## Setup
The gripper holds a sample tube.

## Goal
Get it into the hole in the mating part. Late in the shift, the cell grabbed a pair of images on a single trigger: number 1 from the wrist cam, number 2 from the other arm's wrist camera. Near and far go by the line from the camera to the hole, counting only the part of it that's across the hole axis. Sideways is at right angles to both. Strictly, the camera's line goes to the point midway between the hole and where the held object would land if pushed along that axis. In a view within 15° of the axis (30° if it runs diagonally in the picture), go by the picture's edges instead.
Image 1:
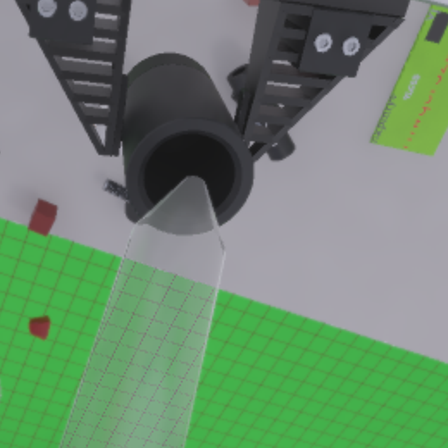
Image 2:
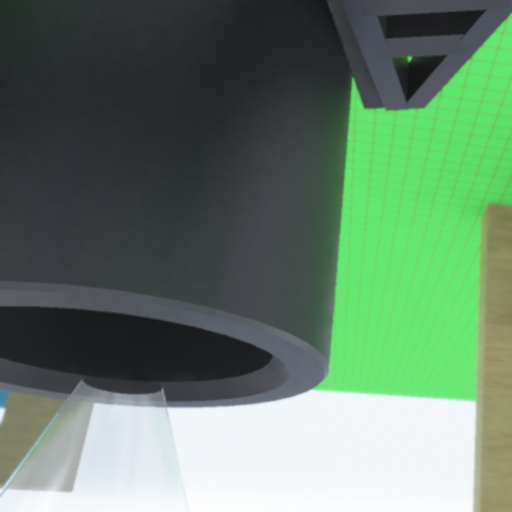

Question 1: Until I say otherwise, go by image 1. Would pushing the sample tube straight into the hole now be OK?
Not yet. Swing the sample tube's back end 23° right and 15° closer to the camera, pivoting on its tip. Shift the sample tube 0.8 mm left and 0.7 mm closer to the camera. Then slide it straight in.
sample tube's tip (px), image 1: (194,184)
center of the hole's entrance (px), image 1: (190,180)
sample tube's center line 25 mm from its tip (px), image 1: (174,257)
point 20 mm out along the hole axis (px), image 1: (200,215)
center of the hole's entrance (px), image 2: (113,364)
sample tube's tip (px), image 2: (123,383)
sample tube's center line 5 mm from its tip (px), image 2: (110,443)
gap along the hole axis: 1.5 mm
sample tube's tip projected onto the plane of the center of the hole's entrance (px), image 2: (127,364)
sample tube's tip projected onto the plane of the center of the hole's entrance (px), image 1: (193,181)

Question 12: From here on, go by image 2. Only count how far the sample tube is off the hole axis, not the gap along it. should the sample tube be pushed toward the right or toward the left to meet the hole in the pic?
toward the left

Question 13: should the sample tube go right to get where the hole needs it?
no
